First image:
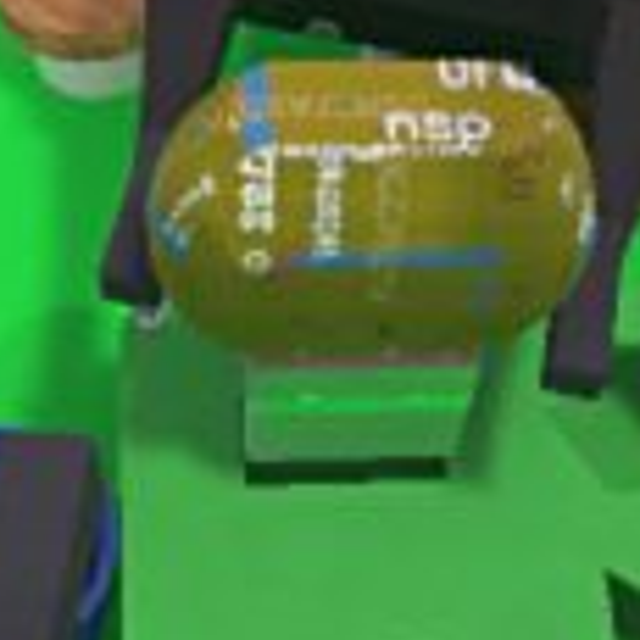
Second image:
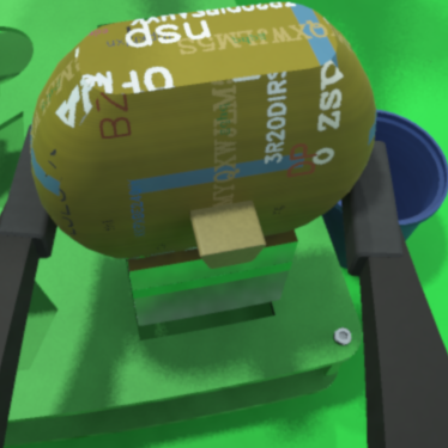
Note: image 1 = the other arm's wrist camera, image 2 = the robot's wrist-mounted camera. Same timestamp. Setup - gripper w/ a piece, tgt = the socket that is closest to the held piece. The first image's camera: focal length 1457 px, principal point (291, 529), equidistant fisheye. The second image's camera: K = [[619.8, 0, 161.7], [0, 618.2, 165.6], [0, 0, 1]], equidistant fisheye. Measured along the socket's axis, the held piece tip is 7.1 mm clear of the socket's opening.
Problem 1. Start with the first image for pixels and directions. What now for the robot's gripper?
It's lined up and straight, so slide it straight in.

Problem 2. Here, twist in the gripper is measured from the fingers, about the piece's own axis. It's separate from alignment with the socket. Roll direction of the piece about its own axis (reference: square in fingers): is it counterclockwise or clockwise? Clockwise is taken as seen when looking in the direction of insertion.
Counterclockwise

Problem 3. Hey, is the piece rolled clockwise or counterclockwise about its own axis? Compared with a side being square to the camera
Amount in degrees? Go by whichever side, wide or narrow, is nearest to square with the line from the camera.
12° counterclockwise
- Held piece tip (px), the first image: (344, 399)
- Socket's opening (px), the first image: (341, 421)
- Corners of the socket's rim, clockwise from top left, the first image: (238, 365), (432, 360), (447, 480), (244, 487)
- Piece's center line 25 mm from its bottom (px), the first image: (358, 311)
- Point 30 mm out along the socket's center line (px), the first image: (356, 319)
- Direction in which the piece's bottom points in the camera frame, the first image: [-0.05, 0.42, 0.91]
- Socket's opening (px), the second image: (198, 286)
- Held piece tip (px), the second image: (199, 272)
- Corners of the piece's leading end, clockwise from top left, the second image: (127, 245), (251, 223), (274, 300), (142, 325)
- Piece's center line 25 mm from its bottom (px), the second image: (202, 214)
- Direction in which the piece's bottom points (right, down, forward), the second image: [0.03, 0.60, 0.80]
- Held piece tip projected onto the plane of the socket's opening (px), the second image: (198, 286)
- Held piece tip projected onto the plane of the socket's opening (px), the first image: (341, 421)
